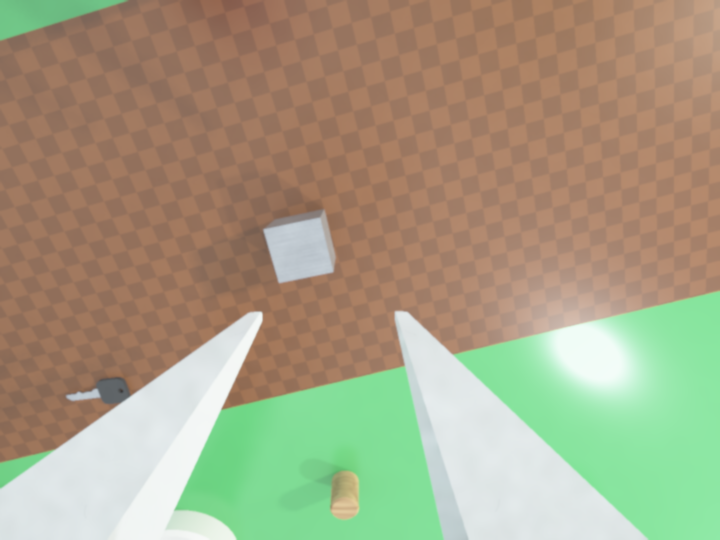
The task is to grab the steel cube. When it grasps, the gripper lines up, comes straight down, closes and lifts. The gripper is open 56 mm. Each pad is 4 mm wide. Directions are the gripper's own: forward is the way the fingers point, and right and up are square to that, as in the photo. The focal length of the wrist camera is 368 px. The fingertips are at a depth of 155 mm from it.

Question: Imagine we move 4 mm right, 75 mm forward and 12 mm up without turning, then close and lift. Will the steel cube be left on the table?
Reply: Yes.
